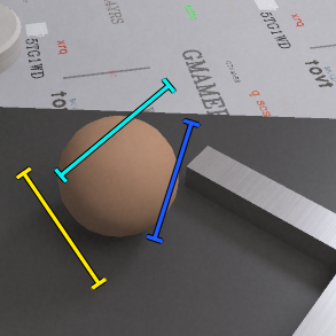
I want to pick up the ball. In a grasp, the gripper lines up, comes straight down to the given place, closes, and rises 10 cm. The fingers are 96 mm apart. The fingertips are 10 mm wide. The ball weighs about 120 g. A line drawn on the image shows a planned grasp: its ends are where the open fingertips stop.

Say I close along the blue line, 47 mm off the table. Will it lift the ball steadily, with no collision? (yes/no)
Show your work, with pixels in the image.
Open fingertips: (154, 238) and (191, 122)
Way in: clear.
The fingers overlap it by 11 mm from their tips.
They only catch its edge, so the first finger pushes it aside.
Answer: no
